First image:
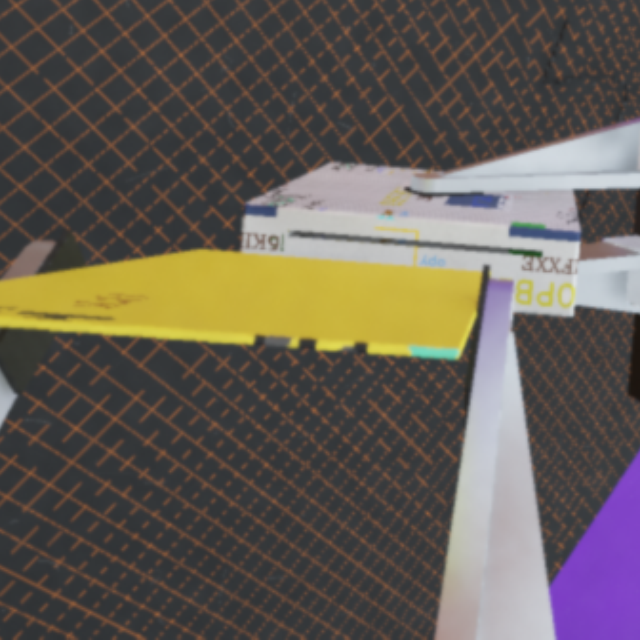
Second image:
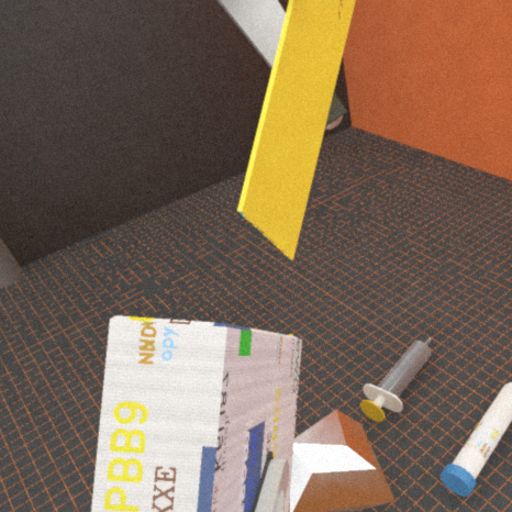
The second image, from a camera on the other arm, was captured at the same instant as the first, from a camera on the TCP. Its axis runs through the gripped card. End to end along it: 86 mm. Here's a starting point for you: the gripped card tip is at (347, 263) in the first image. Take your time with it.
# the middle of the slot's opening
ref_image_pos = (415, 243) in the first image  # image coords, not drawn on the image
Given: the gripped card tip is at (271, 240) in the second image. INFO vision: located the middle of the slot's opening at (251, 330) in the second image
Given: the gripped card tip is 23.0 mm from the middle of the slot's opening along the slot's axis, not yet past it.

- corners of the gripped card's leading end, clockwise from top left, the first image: (208, 249), (484, 271), (483, 276), (207, 254)
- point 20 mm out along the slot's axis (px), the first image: (400, 265)
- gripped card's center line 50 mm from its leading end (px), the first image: (271, 291)
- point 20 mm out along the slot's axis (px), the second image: (259, 244)
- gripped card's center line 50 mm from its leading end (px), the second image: (317, 49)
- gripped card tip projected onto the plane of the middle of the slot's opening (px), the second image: (263, 332)
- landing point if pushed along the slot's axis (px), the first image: (372, 238)
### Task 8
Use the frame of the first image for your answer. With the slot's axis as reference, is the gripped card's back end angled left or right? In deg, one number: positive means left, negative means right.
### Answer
-2
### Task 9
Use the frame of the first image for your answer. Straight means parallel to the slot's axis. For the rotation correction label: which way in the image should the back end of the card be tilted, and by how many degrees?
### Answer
Left, 2°
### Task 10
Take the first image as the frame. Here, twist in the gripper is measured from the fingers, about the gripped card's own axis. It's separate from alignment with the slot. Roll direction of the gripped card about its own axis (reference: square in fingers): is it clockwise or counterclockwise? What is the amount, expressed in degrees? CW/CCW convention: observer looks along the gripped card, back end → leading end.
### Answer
0 deg
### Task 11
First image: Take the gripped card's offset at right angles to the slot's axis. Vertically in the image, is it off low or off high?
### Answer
High
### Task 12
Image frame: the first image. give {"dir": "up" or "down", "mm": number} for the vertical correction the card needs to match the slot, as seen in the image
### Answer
{"dir": "down", "mm": 1}
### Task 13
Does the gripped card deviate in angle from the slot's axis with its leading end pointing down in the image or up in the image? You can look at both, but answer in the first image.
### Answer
down
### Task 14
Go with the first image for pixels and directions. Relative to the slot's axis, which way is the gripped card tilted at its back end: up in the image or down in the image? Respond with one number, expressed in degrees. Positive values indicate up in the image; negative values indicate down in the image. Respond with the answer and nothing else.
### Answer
9
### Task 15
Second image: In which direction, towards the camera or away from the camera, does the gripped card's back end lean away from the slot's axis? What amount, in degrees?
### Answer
towards, 3 deg
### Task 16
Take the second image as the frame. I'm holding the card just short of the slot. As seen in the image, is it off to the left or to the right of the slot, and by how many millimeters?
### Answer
To the right, 3 mm
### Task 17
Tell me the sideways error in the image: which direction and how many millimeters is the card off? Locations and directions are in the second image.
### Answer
Right, 3 mm
